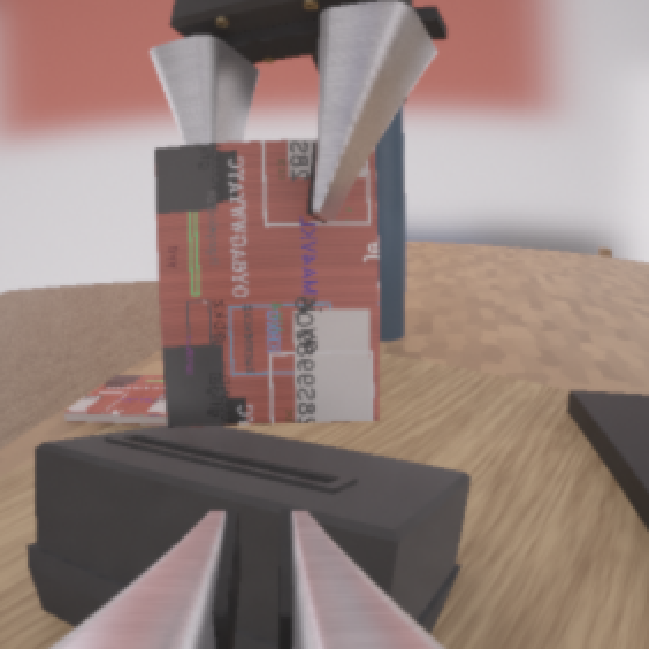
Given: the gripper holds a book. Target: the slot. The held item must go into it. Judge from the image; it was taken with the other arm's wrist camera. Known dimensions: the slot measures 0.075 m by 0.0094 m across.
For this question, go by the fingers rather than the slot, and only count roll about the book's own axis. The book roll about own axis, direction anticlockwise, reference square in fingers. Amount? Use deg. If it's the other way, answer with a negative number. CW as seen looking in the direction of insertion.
29

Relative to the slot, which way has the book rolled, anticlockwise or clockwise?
Anticlockwise

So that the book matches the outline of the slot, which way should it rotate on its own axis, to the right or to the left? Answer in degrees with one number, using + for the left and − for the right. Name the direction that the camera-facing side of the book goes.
29

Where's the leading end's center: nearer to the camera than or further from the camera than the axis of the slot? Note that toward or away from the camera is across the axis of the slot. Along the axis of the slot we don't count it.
Further

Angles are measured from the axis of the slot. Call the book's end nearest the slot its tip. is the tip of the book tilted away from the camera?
yes

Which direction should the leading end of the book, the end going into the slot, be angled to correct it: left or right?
left
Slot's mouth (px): [220, 455]
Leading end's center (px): [273, 421]
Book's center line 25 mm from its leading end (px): [270, 349]
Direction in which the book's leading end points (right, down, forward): [0.03, 0.96, 0.27]
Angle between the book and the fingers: 8°
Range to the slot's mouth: 17.8 cm
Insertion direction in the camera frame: [-0.10, 0.98, 0.20]
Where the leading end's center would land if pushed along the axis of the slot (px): [270, 446]
